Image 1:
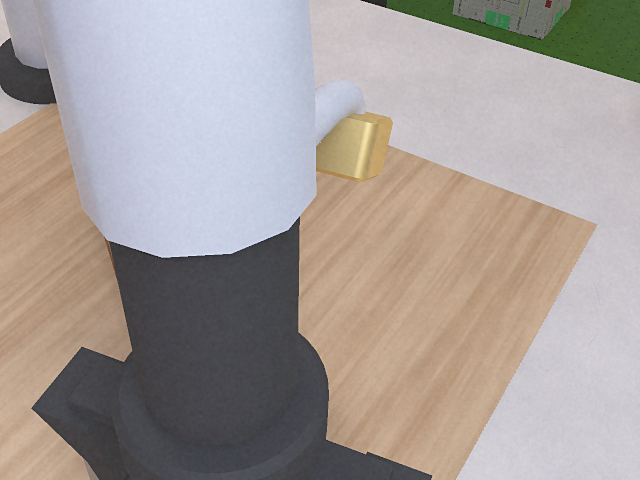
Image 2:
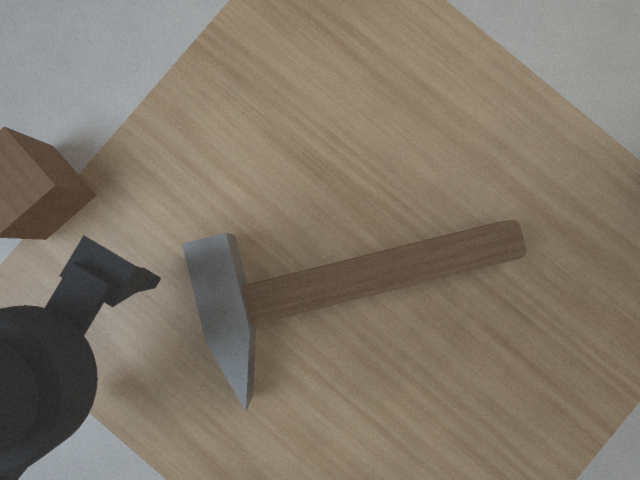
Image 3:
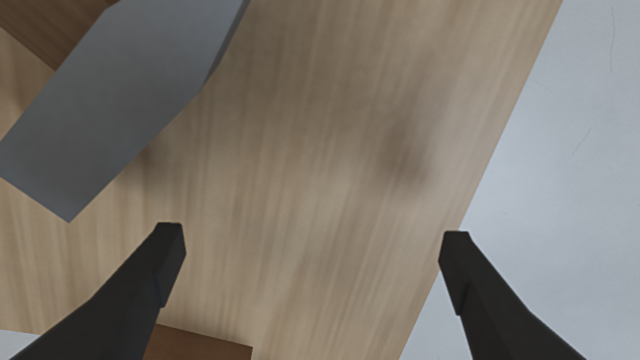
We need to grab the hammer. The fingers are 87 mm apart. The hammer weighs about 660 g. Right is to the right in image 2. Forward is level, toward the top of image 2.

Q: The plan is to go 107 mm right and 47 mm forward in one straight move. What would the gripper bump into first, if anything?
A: The hammer
